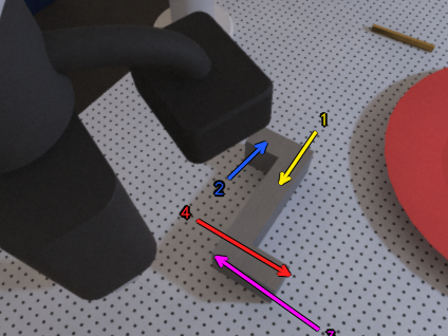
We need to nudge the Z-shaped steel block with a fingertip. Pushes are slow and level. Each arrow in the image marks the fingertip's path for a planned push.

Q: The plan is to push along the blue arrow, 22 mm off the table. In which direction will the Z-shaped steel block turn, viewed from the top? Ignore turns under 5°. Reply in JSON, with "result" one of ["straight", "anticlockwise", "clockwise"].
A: {"result": "clockwise"}
